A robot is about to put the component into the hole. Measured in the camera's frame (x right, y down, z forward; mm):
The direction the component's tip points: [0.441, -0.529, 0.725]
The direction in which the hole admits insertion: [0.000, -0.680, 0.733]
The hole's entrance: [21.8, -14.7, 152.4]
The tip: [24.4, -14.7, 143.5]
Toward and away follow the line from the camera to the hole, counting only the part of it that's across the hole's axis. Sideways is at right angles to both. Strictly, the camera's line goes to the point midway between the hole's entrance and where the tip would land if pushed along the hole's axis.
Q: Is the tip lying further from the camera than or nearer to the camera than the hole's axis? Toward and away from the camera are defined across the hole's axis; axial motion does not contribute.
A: Nearer
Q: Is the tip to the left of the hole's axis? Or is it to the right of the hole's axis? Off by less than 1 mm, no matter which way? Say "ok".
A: Right
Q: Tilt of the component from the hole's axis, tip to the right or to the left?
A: Right
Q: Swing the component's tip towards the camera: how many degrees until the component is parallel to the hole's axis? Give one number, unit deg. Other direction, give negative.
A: +13
